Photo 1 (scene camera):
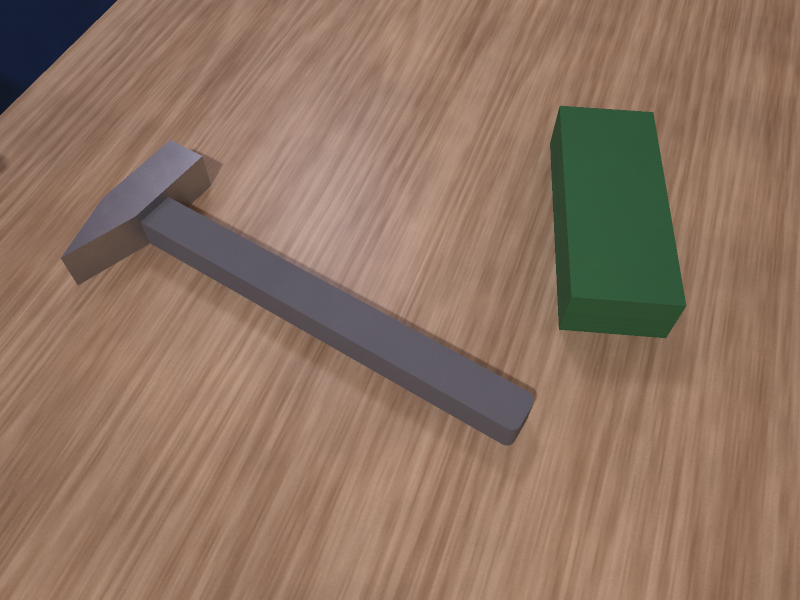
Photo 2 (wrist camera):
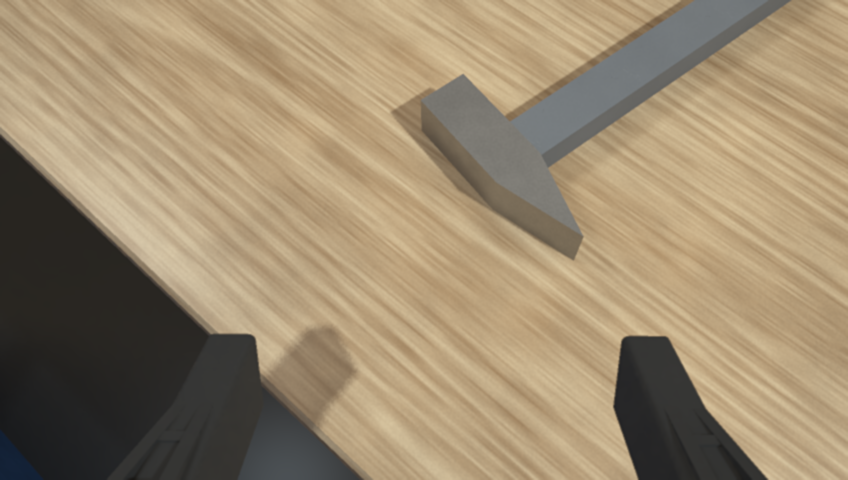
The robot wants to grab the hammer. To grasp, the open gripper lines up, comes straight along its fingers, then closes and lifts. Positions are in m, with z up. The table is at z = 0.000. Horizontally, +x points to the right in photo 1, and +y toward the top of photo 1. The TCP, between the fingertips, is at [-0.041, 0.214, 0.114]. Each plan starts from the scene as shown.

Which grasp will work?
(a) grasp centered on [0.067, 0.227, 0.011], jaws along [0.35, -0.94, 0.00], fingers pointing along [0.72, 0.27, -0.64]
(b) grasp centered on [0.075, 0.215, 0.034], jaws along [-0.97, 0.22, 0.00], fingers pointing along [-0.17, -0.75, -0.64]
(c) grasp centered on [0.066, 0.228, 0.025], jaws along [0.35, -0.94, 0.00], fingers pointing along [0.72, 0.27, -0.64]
(a)

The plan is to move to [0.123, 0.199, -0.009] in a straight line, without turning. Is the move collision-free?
No

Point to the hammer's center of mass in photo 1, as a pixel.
[168, 217]

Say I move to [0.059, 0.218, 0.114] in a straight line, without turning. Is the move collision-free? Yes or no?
Yes

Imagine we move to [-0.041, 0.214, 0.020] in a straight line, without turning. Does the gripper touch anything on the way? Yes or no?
No

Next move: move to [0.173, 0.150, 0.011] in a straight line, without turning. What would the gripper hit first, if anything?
The hammer
